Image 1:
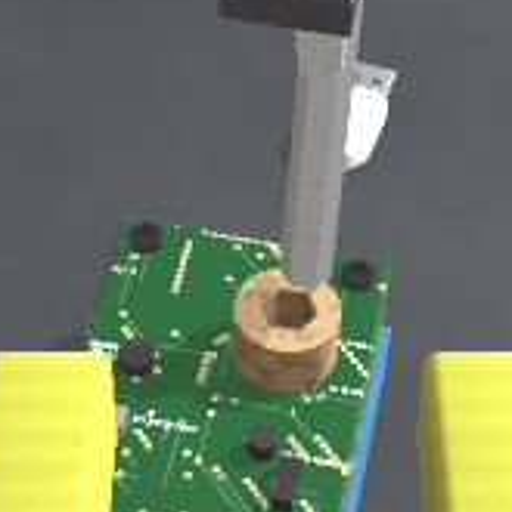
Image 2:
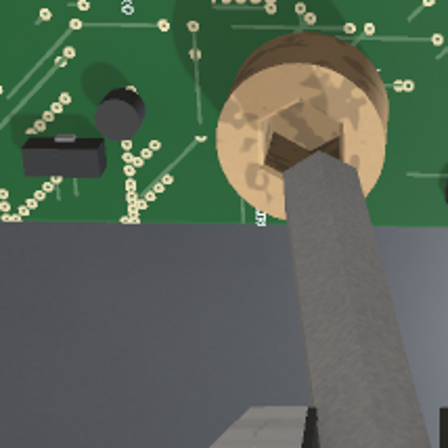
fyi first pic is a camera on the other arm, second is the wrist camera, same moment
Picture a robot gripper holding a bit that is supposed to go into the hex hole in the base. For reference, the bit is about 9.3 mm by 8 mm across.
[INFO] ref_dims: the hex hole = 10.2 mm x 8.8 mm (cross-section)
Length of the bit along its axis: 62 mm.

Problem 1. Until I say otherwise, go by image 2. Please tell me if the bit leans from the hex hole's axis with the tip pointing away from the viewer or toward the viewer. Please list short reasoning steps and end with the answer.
Tip at (320, 188)
50 mm back along its center line: (369, 435)
If it were straight, that would be at (271, 441)
The difference has a component of 21.1 px toward the viewer
At about 10.83 px/mm, that's 21.1 / 10.83 = 1.9 mm
Its rear end leans asin(1.9 / 50) = 2° that way, so its tip points away from the viewer
Final answer: away

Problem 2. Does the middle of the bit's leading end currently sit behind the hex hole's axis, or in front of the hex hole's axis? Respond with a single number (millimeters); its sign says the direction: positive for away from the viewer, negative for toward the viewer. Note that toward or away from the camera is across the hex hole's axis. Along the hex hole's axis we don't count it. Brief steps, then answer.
Image 2: tip at (320, 188), hex hole at (300, 145)
Image 1: tip at (305, 274), hex hole at (287, 309)
Let g be the gap along the axis, d the offset away from image 2's camera, and s the offset to the right in image 2
s ≈ 3.1 mm
In image 2 it looks 4.0 mm out along the axis: 0.37 g + 0.93 d - 0.03 s = 4.0
In image 1 it looks 6.3 mm out along the axis: 0.62 g - 0.27 d + 0.73 s = 6.3
Solving: g = 7.2 mm, d = 1.5 mm
Final answer: 1.5
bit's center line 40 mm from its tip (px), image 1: (323, 94)
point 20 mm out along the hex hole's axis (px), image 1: (293, 237)
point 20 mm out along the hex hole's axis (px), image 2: (283, 216)
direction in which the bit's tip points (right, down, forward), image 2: [-0.15, -0.46, 0.87]
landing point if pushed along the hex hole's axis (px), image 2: (325, 163)
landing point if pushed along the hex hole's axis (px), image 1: (302, 299)

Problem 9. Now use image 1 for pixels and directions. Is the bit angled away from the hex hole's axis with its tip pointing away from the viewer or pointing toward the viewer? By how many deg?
toward, 9°

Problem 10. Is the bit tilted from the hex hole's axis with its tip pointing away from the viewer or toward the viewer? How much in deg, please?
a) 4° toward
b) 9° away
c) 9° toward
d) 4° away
c

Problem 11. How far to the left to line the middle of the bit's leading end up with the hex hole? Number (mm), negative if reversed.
2.6

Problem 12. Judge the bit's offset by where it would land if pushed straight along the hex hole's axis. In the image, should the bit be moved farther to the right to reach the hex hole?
No
